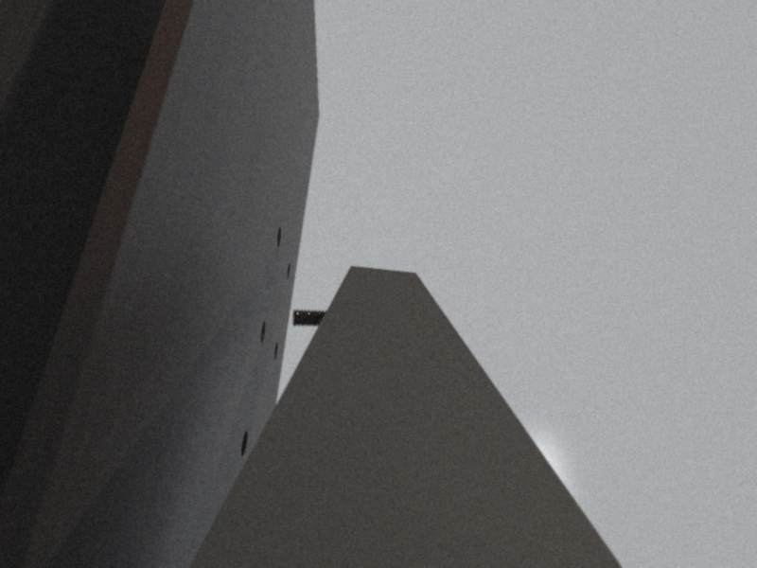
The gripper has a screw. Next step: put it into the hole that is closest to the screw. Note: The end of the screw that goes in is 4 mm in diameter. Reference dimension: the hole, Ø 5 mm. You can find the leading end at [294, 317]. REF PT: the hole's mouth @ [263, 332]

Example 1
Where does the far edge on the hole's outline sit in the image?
[265, 332]

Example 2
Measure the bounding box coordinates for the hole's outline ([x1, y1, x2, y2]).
[260, 321, 265, 343]

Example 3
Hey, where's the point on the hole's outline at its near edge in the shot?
[261, 332]

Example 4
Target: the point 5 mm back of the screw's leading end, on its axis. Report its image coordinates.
[316, 318]

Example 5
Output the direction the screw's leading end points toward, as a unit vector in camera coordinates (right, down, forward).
[-1.00, -0.03, -0.02]

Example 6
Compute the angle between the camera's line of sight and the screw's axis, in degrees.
80 degrees

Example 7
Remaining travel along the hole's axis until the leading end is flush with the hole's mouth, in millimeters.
6.6 mm

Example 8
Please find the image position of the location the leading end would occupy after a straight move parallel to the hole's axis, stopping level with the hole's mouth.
[264, 314]

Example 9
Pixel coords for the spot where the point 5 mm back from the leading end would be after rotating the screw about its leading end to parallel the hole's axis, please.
[316, 319]

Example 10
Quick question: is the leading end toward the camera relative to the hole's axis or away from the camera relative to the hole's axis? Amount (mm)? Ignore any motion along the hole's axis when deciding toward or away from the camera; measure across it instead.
Toward, 1.3 mm

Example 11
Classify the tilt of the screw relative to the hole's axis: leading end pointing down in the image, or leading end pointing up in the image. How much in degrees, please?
Down, 4 degrees

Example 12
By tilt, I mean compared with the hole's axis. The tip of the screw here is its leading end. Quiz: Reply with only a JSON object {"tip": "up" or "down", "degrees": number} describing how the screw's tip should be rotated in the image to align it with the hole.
{"tip": "up", "degrees": 4}
